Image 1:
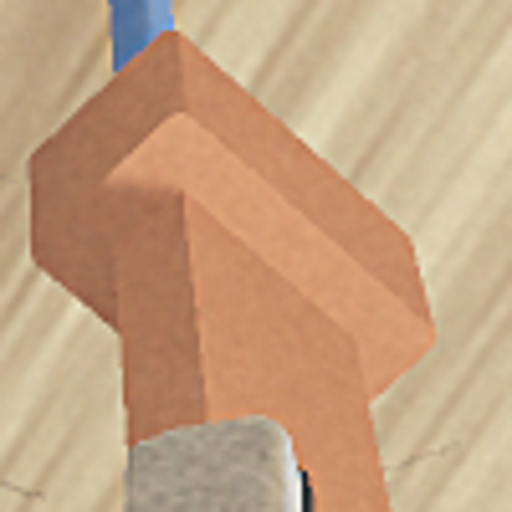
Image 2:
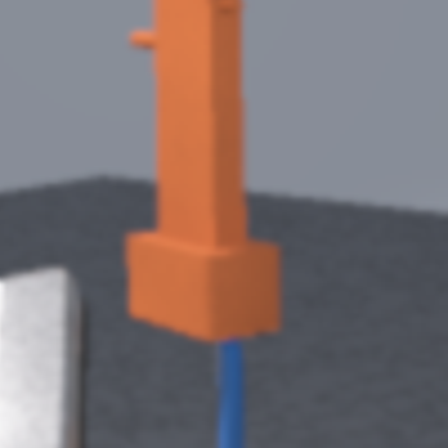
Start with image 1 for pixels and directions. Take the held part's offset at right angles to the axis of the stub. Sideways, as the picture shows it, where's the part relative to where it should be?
Too far right
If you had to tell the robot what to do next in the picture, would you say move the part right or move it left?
I'd say move it left.
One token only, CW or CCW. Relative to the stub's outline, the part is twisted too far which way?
CCW
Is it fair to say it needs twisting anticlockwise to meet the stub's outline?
No
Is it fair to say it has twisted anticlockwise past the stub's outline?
Yes
